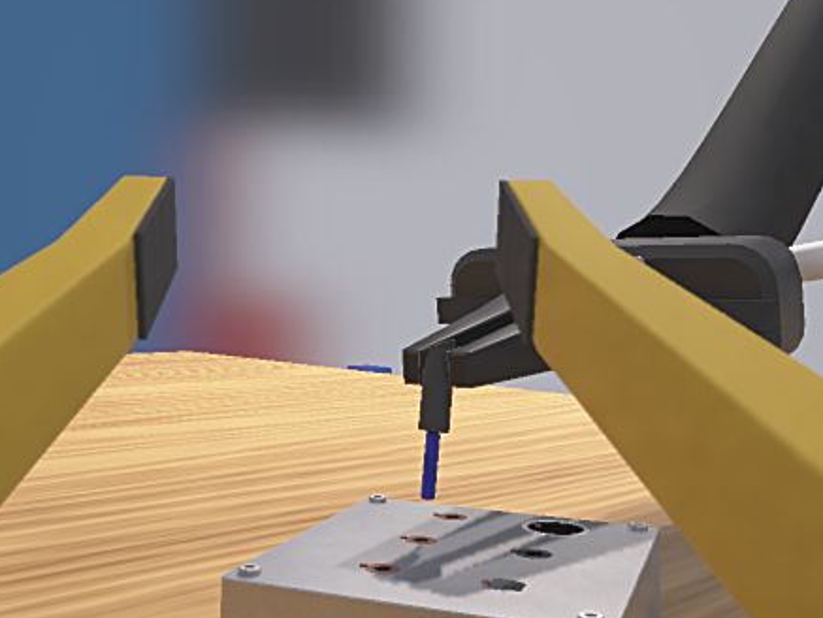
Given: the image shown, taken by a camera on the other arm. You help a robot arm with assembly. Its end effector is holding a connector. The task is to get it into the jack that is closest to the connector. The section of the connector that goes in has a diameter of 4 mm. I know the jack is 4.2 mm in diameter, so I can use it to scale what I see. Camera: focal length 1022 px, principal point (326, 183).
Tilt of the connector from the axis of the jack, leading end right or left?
Left
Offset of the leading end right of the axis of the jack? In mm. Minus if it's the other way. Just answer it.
2
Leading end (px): (427, 499)
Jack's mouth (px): (420, 540)
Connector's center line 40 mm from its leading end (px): (440, 350)
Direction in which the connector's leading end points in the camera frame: [-0.11, 0.98, -0.19]
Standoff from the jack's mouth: 10 mm
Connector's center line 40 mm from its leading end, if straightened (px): (428, 349)
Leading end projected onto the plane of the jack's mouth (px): (427, 538)
